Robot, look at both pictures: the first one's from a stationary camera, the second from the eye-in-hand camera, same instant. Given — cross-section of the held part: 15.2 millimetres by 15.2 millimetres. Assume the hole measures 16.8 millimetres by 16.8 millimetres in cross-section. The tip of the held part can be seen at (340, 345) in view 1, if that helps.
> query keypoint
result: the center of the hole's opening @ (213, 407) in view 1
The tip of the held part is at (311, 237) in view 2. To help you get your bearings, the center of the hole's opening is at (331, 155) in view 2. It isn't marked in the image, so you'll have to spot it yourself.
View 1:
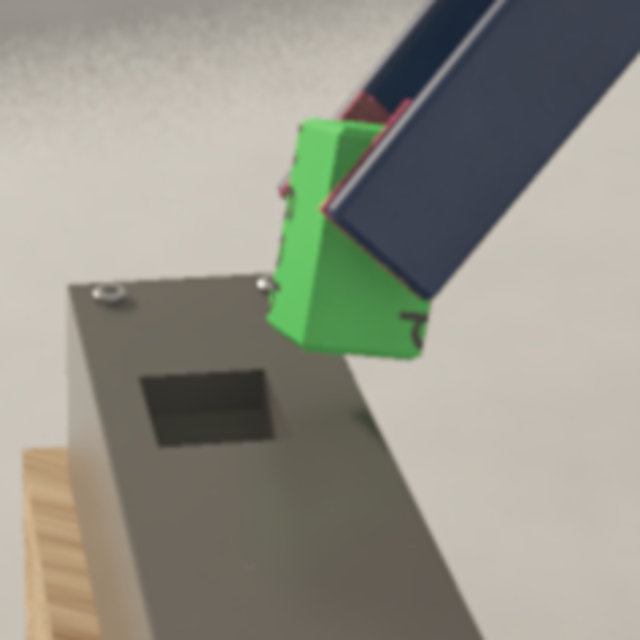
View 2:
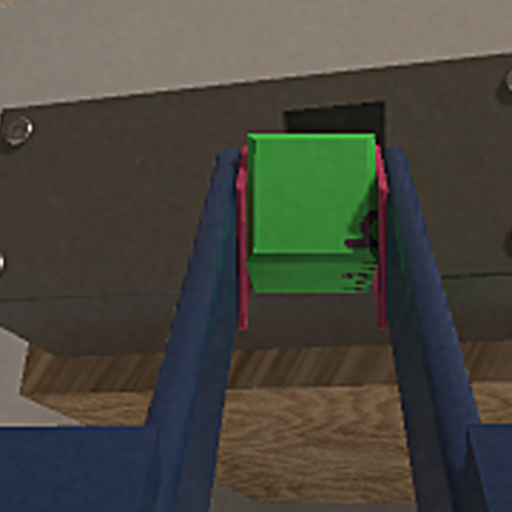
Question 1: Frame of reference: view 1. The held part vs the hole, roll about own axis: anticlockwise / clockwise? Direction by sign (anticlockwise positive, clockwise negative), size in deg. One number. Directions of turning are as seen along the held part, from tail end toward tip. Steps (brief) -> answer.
Across its tip, its midline runs from (290, 340) to (390, 349)
Matched to the hole, that would run from (289, 339) to (391, 350)
So it's rolled about 2° anticlockwise
Answer: +2
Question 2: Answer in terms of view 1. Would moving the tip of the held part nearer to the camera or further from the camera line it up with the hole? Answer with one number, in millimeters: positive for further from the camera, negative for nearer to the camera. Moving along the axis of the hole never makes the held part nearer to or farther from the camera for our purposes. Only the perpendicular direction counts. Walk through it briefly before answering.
View 1: tip at (340, 345), hole at (213, 407)
View 2: tip at (311, 237), hole at (331, 155)
Let g be the gap along the axis, d the offset away from view 1's camera, and s the offset to the right in view 1
s ≈ 15.1 mm
In view 1 it looks 8.5 mm out along the axis: 0.85 g + 0.53 d - 0.02 s = 8.5
In view 2 it looks -7.4 mm out along the axis: 0.5 g - 0.66 d - 0.56 s = -7.4
Solving: g = 7.7 mm, d = 4.2 mm
Answer: -4.2
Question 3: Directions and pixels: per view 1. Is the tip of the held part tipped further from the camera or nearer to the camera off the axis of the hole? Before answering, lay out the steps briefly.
If it were straight, the held part would be seen about 60° from end-on
It's seen about 80° from end-on
Its tail end leans 80 - 60 = 20° further from the camera, so its tip points nearer to the camera
Answer: nearer
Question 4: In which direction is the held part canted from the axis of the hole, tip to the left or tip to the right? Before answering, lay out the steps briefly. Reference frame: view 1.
Tip at (340, 345)
20 mm back along its center line: (369, 182)
If it were straight, that would be at (357, 196)
The difference has a component of 13.2 px to the right
At about 8.52 px/mm, that's 13.2 / 8.52 = 1.5 mm
Its tail end leans asin(1.5 / 20) = 4° that way, so its tip points to the left
Answer: left
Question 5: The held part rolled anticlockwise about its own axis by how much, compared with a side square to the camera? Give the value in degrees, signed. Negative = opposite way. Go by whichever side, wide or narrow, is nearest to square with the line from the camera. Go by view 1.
+20
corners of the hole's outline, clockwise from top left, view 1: (137, 376), (264, 368), (293, 439), (158, 448)
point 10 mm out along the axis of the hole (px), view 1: (217, 337)
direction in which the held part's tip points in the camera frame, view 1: [-0.12, 0.95, 0.30]
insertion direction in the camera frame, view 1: [0.01, 0.80, 0.60]
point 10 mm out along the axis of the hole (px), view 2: (310, 127)
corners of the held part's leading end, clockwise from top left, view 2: (264, 190), (358, 189), (360, 286), (263, 286)
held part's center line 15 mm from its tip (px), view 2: (311, 215)
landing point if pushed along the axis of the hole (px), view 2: (328, 255)
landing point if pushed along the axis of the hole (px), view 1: (334, 398)
